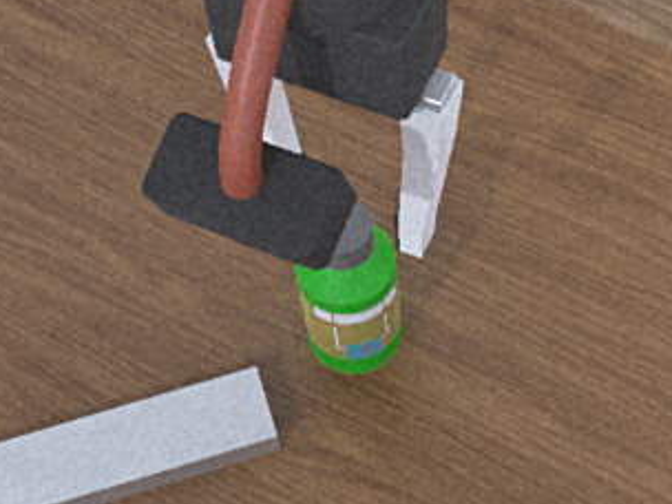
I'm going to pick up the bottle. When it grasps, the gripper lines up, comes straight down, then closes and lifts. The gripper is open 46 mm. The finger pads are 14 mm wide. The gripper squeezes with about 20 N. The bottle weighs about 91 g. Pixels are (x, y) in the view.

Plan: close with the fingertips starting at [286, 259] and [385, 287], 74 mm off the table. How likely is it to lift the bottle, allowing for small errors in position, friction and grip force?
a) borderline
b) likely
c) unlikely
a
